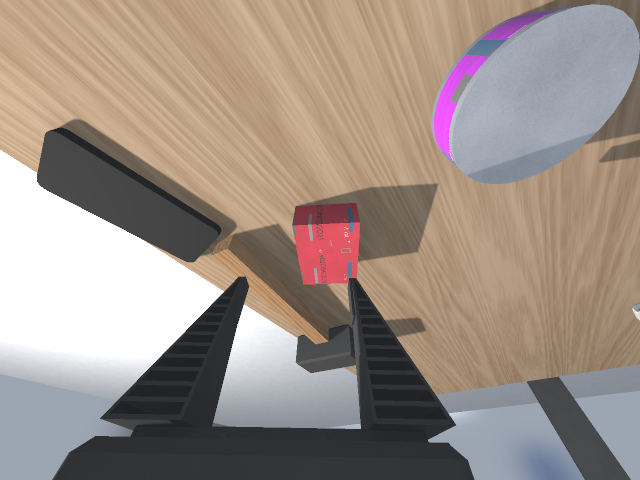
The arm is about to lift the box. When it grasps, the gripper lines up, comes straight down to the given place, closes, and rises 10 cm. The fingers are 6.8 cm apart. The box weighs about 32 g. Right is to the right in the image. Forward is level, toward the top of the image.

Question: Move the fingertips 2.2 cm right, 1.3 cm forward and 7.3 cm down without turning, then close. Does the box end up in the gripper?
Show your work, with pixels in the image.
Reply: Open fingertips: [290, 206] and [367, 207]
Their height above the table: 0.9 cm
Way in: clear.
The fingers overlap it by 2.1 cm from their tips.
Width at the pads: 5.5 cm
Once gripped, the pads press on it head-on.
Weight: about 32 g
Center of mass: [327, 246], 3.9 cm horizontally from the middle of where it's gripped
The pads can hold that.
Answer: Yes

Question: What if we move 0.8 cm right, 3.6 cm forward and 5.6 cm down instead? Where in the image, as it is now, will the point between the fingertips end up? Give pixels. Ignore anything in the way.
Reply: [312, 192]

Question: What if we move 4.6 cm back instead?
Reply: [301, 317]
